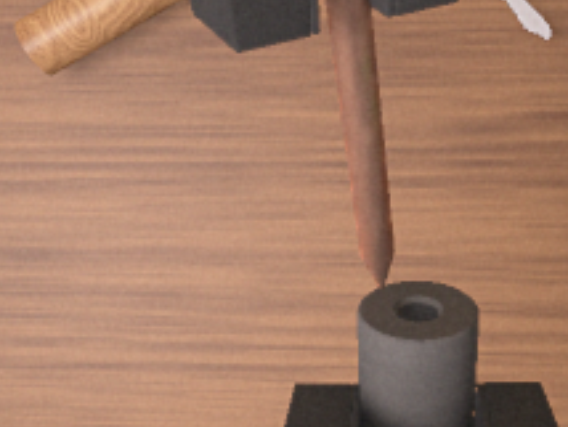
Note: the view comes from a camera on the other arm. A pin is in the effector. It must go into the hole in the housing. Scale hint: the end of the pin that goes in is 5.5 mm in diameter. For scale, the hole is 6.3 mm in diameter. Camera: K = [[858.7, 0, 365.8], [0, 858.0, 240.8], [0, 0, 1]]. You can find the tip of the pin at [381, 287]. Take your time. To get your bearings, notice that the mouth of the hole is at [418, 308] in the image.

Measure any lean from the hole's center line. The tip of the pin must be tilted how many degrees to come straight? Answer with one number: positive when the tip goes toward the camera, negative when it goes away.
+17°
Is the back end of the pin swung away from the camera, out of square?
No
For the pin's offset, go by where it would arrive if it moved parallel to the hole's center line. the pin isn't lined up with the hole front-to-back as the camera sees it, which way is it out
back, away from the camera
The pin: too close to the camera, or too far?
Too far
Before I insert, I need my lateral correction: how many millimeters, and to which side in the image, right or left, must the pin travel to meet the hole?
5.8 mm, right
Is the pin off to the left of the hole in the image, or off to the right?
It's off to the left.
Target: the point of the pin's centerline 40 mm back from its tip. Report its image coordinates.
[356, 73]
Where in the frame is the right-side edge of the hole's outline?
[438, 308]
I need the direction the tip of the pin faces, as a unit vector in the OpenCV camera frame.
[0.09, 0.73, 0.68]
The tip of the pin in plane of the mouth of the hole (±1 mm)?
Yes
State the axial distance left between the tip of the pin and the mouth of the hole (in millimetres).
0.2 mm
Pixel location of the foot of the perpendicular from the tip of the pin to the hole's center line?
[418, 307]
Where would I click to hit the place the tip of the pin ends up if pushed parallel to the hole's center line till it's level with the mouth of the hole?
[381, 289]
